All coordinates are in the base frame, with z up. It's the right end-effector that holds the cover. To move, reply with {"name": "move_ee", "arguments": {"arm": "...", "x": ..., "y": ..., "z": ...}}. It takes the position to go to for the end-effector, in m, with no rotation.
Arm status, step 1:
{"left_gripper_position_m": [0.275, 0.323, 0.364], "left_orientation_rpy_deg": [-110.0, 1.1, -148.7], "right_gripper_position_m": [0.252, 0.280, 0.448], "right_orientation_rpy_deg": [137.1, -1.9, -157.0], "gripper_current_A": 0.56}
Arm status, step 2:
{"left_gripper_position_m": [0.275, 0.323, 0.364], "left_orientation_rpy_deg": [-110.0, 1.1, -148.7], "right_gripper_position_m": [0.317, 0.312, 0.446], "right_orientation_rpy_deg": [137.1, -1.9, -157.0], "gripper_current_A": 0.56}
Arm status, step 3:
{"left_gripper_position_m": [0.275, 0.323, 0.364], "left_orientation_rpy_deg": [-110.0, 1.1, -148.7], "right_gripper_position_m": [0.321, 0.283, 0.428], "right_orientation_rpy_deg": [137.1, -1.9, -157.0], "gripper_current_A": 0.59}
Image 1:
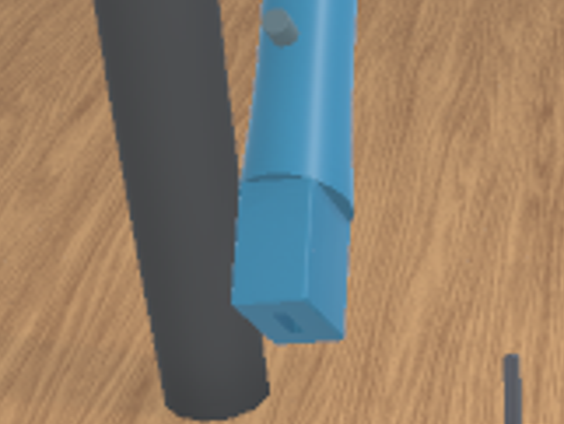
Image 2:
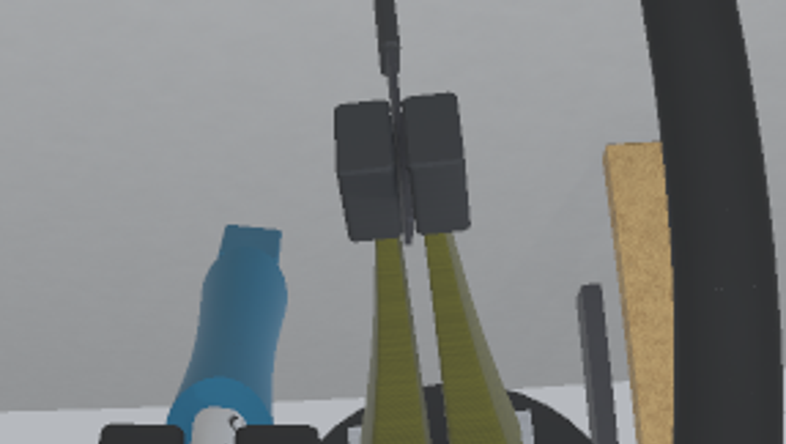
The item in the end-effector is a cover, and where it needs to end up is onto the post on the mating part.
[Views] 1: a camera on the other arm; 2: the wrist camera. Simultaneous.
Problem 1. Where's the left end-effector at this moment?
[0.275, 0.323, 0.364]
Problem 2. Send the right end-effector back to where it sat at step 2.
{"name": "move_ee", "arguments": {"arm": "right", "x": 0.317, "y": 0.312, "z": 0.446}}
